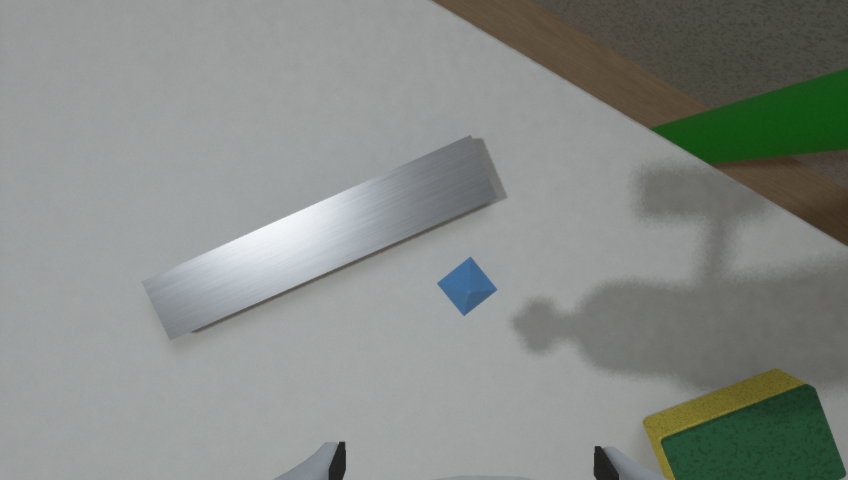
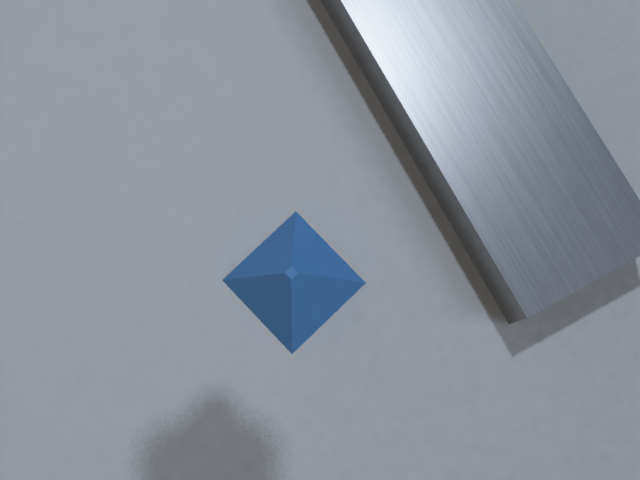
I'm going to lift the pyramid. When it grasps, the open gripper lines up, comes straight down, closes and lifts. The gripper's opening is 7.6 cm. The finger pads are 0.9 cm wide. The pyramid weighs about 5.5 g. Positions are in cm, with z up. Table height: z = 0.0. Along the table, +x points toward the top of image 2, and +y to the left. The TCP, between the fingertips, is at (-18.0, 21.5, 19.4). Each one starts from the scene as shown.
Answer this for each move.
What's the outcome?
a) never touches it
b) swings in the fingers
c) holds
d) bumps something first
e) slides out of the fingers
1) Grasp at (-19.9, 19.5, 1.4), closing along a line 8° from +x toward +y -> e
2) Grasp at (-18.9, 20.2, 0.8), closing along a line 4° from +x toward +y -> e
